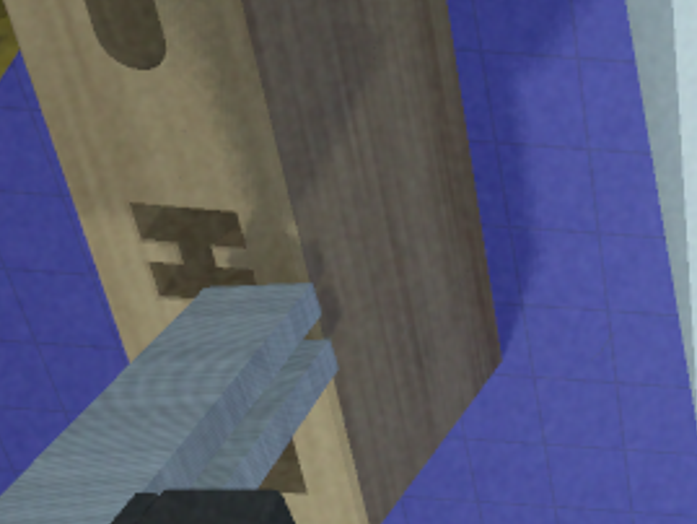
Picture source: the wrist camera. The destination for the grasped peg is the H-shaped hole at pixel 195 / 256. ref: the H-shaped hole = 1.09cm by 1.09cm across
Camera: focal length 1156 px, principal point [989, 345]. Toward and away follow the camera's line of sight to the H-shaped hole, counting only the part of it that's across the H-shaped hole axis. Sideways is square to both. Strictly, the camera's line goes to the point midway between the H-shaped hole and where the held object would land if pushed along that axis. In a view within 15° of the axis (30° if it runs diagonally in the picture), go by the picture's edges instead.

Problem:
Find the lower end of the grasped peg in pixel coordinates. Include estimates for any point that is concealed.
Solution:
[275, 327]

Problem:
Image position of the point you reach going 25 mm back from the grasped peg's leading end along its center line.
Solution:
[163, 463]

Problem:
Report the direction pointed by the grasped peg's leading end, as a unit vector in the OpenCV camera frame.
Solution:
[-0.14, -0.50, 0.86]

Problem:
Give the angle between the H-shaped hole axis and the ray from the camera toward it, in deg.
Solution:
44°

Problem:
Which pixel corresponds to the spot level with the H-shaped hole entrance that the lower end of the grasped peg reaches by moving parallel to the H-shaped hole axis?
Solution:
[286, 317]

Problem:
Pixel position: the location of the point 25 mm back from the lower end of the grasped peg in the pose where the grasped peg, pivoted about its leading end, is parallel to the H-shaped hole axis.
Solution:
[117, 467]

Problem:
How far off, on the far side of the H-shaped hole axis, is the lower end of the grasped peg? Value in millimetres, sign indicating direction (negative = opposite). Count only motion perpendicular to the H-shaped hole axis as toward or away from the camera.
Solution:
-2.0

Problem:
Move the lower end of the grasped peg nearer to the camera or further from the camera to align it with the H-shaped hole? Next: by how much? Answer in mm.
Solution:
further, 2.0 mm

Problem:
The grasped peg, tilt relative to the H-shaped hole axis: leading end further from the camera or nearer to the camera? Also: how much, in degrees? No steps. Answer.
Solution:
further, 8°

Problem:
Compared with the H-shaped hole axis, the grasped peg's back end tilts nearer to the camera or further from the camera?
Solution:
nearer
